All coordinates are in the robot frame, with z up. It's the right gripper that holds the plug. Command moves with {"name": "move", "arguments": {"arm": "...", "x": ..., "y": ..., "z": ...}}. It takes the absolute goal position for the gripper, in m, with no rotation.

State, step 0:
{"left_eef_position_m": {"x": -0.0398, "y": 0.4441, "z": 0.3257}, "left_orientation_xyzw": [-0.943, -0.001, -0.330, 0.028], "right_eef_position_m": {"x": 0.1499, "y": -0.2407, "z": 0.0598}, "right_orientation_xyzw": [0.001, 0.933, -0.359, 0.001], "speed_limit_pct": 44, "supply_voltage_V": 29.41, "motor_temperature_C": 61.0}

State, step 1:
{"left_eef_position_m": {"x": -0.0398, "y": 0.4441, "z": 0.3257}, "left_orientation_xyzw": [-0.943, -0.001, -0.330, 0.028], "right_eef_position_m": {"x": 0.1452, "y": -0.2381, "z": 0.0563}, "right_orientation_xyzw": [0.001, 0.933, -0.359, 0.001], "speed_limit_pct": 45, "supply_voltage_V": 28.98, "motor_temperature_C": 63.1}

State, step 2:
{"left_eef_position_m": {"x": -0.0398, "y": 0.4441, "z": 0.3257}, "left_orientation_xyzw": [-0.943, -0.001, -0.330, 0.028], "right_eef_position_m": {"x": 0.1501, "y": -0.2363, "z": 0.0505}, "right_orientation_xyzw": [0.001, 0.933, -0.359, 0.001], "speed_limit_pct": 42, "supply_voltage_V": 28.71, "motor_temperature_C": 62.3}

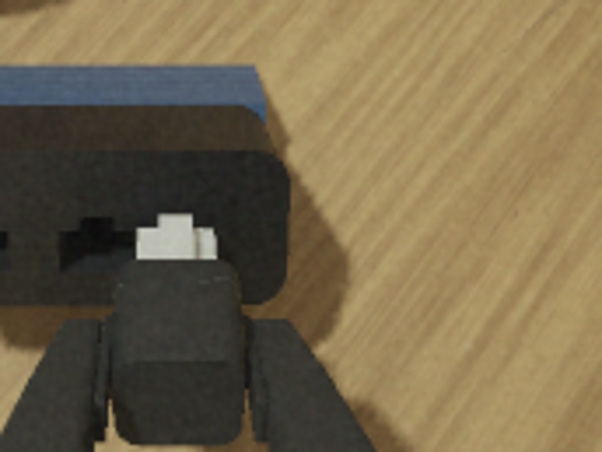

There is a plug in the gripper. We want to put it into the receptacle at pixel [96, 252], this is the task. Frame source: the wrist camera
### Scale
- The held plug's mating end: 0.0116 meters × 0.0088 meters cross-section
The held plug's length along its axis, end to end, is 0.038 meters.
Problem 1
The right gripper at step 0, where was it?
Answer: {"x": 0.1499, "y": -0.2407, "z": 0.0598}

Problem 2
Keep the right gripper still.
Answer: {"name": "move", "arguments": {"arm": "right", "x": 0.1501, "y": -0.2363, "z": 0.0505}}

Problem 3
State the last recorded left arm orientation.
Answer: [-0.943, -0.001, -0.330, 0.028]
